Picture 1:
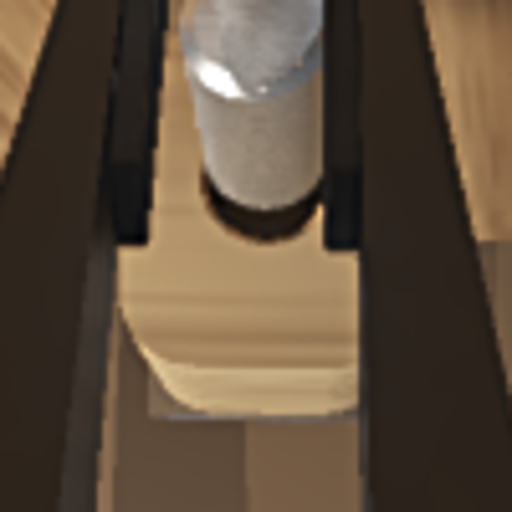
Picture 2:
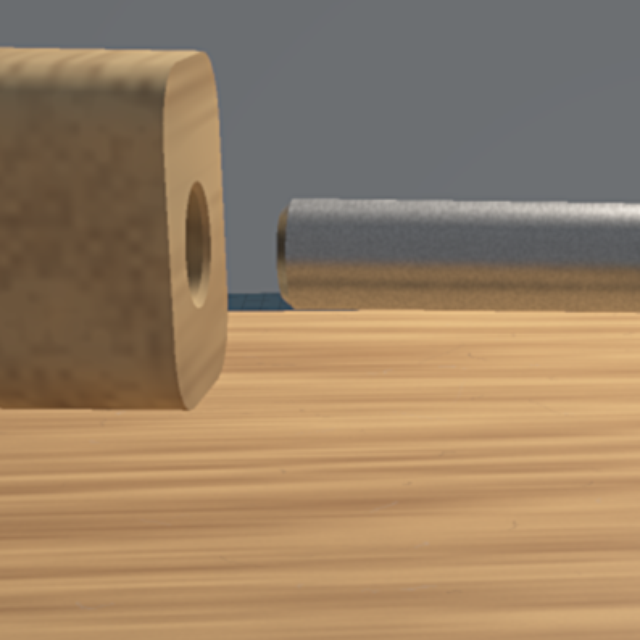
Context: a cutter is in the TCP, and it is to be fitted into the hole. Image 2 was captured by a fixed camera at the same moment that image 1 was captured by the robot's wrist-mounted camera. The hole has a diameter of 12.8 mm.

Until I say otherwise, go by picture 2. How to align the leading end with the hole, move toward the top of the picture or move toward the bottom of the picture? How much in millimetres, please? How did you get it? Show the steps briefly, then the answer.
Leading end at (283, 254), hole at (198, 244)
Gap along the axis ≈ 9.5 mm
Pushed straight in, it lands at (198, 252)
Its miss has a component of 8.4 px toward the bottom of the picture
Scale that way ≈ 8.89 px/mm
Offset = 8.4 / 8.89 = 0.9 mm
So: up, 0.9 mm
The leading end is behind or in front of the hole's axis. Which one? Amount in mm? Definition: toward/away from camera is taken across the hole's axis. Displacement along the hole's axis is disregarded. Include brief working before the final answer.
Picture 2: leading end at (283, 254), hole at (198, 244)
Picture 1: leading end at (265, 154), hole at (266, 182)
Let g be the gap along the axis, d the offset away from picture 2's camera, and s the offset downward in picture 2
s ≈ 0.9 mm
In picture 2 it looks 9.3 mm out along the axis: 0.98 g + 0.2 d = 9.3
In picture 1 it looks 0.2 mm across the axis (right is positive): -0.96 d + 0.27 s = 0.2
Solving: g = 9.5 mm, d = 0.0 mm
So: 0.0 mm
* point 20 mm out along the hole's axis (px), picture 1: (262, 138)
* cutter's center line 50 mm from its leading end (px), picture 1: (254, 8)
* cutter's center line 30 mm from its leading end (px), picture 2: (548, 257)
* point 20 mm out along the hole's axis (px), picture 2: (376, 246)
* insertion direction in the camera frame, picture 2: [-1.00, -0.01, -0.05]
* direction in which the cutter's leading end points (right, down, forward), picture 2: [-1.00, -0.01, -0.05]
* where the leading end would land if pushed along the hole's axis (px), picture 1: (267, 174)
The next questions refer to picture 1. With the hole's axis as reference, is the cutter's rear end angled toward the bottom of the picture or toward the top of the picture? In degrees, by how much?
0°
